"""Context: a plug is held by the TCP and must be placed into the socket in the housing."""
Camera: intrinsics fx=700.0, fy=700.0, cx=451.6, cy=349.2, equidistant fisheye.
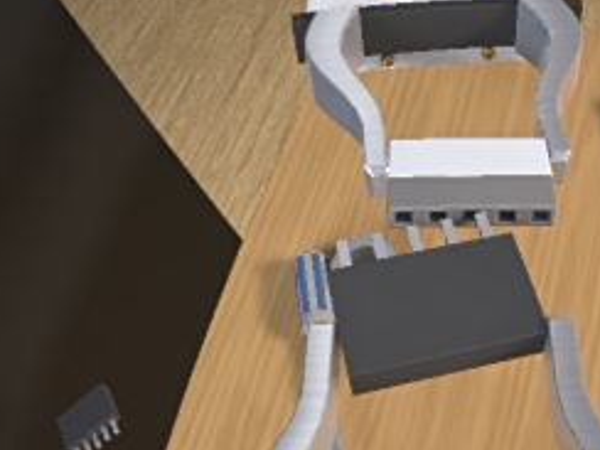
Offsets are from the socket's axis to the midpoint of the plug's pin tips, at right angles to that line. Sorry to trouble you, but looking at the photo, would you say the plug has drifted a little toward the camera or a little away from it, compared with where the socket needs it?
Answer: toward
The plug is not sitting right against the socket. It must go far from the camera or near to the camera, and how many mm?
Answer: Far from the camera, by 2 mm.
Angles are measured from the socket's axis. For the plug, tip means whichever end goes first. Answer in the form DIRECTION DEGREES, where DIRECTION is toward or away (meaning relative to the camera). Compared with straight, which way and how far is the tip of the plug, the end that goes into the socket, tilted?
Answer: toward 3.3
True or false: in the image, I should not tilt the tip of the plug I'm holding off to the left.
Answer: True
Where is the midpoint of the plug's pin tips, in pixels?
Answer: (411, 229)
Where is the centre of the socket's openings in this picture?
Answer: (471, 217)
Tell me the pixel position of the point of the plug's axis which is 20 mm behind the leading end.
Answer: (432, 301)
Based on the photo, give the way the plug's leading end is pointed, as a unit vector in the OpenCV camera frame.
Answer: [-0.25, -0.85, 0.47]
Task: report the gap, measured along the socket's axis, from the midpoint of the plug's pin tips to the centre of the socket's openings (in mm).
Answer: 5
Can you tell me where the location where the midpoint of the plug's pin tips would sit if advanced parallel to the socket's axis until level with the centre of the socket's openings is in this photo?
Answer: (411, 214)
